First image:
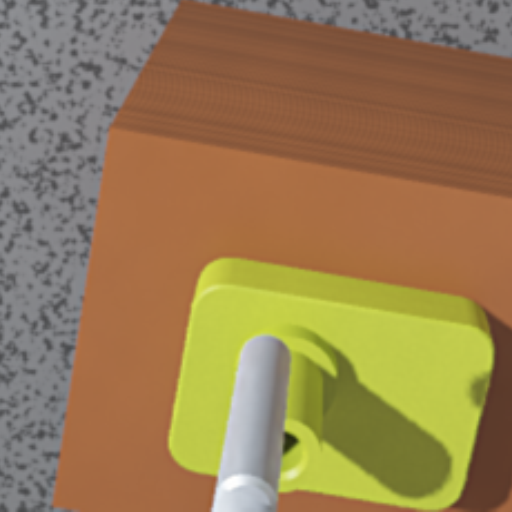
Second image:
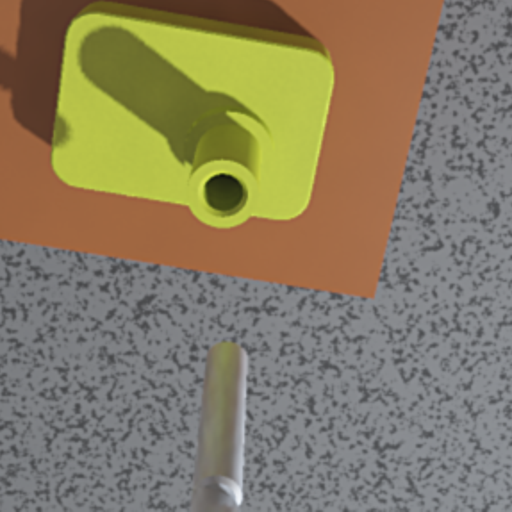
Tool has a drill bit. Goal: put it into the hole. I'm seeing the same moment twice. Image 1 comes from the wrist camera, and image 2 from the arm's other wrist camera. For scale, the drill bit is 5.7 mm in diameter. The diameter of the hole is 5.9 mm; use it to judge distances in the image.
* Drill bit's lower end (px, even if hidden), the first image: (266, 355)
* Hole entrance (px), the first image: (279, 455)
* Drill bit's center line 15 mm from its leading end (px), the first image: (255, 431)
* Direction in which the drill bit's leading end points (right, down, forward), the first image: [0.01, -0.18, 0.98]
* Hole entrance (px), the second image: (222, 194)
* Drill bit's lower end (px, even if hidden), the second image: (226, 356)
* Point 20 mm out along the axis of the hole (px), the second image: (213, 257)
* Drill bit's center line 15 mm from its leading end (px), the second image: (221, 428)
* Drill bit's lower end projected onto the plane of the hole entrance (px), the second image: (230, 317)
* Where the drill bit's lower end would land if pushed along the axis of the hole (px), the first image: (271, 309)
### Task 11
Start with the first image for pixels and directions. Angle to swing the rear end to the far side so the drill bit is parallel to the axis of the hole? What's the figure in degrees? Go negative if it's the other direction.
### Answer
+2
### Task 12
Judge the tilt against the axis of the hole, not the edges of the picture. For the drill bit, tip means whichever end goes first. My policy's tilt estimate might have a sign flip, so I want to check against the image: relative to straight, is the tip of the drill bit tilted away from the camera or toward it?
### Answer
The tip is tilted away from the camera.
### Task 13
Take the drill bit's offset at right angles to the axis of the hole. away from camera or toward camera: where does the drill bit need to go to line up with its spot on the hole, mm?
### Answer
away from camera, 19.8 mm
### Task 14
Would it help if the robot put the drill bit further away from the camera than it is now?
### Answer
Yes
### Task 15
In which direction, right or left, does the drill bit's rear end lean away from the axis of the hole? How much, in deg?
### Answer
Left, 1°
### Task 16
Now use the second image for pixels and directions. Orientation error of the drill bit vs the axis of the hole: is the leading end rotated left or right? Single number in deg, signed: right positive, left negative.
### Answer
-1
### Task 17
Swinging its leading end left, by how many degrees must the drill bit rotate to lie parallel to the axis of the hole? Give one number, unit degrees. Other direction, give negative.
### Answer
-1
